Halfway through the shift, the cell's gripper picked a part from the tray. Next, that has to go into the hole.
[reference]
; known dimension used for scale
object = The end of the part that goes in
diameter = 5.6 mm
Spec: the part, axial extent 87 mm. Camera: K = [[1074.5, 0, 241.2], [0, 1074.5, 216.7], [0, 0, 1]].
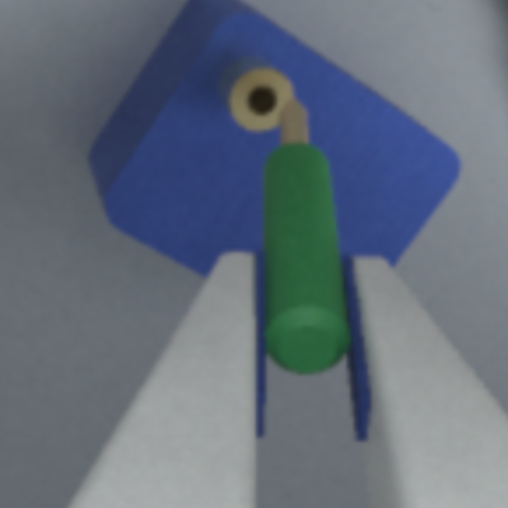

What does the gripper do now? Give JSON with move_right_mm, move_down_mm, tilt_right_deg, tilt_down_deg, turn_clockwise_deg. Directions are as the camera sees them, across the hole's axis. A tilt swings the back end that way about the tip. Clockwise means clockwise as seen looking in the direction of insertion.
{"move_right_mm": -5.2, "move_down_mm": 1.6, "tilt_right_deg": 15, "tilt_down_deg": -8, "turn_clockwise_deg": 0}
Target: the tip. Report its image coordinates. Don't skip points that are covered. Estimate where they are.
(291, 98)
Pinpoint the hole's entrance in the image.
(262, 100)
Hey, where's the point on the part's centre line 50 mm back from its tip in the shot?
(299, 218)
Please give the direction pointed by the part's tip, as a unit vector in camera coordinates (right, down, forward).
[0.01, -0.51, 0.86]
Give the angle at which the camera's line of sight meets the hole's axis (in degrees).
22°
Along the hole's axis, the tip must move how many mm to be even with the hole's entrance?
5 mm
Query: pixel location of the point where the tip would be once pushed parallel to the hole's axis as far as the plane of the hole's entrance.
(285, 91)
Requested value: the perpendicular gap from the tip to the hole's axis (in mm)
5 mm
